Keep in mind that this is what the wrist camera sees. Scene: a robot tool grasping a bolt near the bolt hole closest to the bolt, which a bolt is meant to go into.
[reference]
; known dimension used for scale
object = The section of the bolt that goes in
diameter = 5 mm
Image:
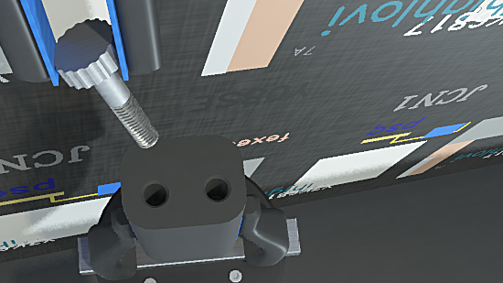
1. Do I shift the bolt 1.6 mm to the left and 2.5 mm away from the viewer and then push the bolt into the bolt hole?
No. That move goes the wrong way. Swing the bolt's tail end 16° to the right and 20° toward the viewer, pivoting on its tip. Move the bolt 1.6 mm to the left and 2.5 mm toward the viewer. Then guide it straight in.
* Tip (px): [148, 139]
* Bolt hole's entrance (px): [154, 194]
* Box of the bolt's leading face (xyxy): [137, 129, 158, 148]
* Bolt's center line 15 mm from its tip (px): [113, 89]
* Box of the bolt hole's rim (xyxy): [143, 182, 166, 205]
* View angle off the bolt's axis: 46°
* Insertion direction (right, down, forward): [-0.03, 0.19, 0.98]
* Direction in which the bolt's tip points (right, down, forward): [0.32, 0.42, 0.85]
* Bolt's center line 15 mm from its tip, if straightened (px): [140, 105]
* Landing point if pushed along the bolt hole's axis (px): [158, 183]
